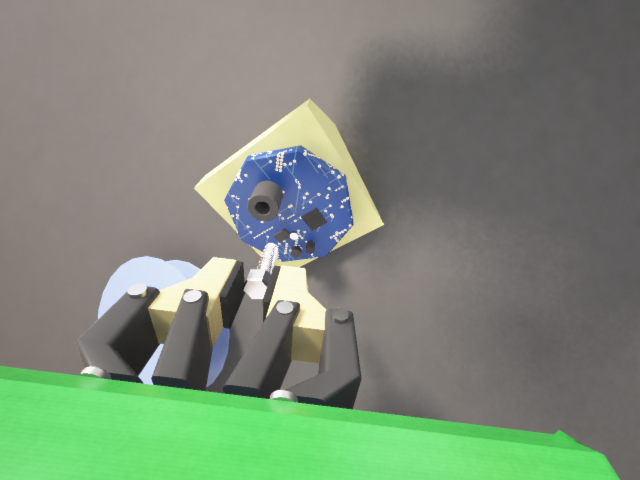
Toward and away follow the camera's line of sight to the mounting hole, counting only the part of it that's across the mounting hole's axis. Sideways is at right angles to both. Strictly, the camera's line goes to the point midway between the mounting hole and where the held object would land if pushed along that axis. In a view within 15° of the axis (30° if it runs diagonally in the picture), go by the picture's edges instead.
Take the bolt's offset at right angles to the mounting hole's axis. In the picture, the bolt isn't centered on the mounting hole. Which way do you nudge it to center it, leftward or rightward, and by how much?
Leftward, 10 mm

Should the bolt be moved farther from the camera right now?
No

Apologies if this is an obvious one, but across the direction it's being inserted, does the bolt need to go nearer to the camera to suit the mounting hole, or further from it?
nearer

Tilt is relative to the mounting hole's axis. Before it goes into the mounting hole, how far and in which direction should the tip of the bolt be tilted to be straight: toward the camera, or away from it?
2° toward the camera

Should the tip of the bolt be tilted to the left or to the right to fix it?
The tip should be tilted to the left.

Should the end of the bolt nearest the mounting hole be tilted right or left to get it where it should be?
left

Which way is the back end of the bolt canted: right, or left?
It's canted left.
